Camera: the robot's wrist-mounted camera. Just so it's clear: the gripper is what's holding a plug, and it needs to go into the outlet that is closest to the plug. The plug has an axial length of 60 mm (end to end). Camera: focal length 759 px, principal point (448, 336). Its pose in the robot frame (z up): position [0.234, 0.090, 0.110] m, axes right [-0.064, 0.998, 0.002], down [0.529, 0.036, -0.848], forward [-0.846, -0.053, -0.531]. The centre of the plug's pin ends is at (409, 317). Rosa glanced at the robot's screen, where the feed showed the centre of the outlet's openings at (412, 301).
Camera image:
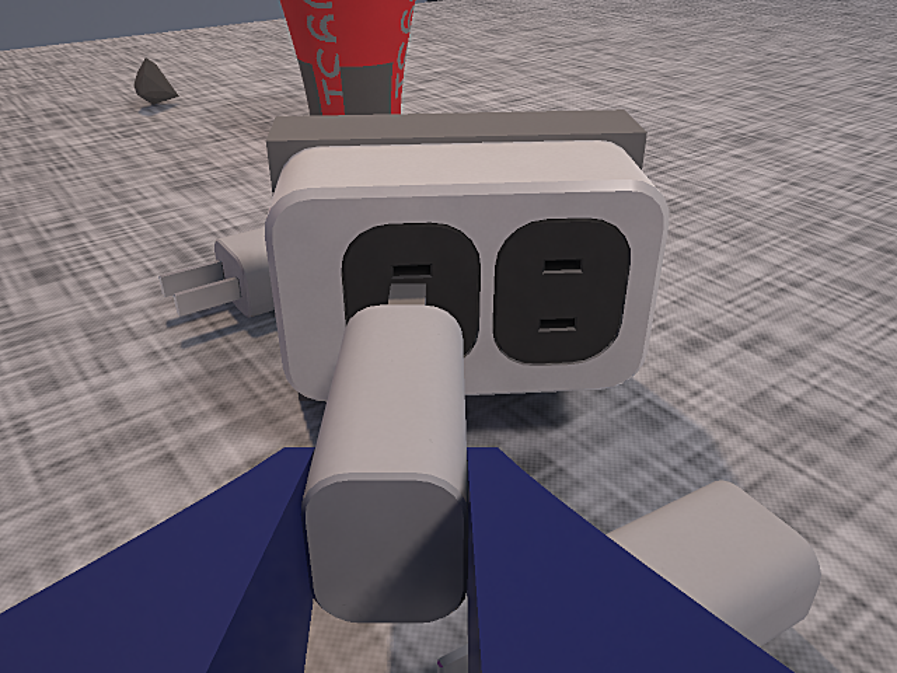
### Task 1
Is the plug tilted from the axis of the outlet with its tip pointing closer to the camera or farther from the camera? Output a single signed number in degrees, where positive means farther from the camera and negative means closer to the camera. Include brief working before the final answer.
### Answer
If it were straight, the plug would be seen about 31° from end-on
It's seen about 28° from end-on
Its back end leans 31 - 28 = 3° closer to the camera, so its tip points farther from the camera
So: 3
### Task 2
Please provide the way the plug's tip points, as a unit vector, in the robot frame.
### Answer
[-1.00, -0.06, -0.05]
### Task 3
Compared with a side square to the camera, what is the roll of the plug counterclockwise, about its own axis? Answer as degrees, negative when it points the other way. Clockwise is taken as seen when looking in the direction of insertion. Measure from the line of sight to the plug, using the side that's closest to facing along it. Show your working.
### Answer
Across its tip, its midline runs from (392, 317) to (426, 317)
Square to the camera, that would run from (392, 316) to (426, 319)
So it's rolled about 6° counterclockwise
So: 6
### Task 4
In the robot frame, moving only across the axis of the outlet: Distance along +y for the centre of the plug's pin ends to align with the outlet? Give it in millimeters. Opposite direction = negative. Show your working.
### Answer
Move right ≈ 0.8 mm, along [-0.14, 0.99, 0.04]
Move farther from the camera ≈ -1.6 mm, along [-0.01, 0.04, -1.00]
y: 0.8 × 0.99 + -1.6 × 0.04 = 0.7 mm
So: 0.7
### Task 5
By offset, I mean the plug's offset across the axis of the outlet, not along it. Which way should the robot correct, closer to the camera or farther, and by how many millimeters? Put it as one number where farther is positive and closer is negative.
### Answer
-1.6 mm
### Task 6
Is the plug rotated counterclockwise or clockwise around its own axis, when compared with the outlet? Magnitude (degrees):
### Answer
0°
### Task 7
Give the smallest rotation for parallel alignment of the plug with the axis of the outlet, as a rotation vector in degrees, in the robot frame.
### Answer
[0, 3, 5]
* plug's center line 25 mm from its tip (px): (402, 392)
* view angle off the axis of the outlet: 29°
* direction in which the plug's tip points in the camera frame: [0.00, -0.49, 0.87]
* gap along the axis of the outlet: 3.3 mm
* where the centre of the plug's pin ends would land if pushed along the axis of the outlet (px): (408, 309)
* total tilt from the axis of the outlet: 5°
